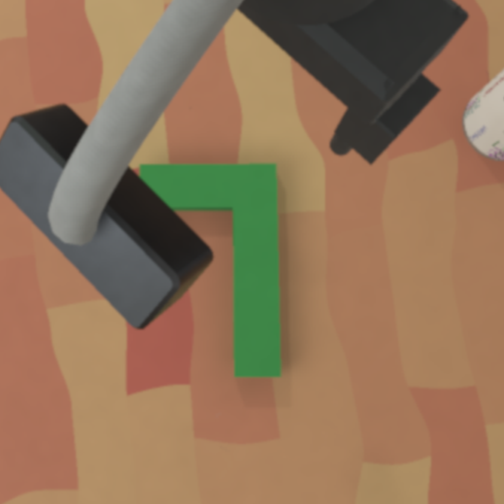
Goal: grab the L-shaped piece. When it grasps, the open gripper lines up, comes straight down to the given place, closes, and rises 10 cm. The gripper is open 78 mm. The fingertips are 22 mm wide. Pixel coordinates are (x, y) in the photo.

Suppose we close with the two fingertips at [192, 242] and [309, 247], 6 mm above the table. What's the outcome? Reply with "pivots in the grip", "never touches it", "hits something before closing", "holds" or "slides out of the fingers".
holds
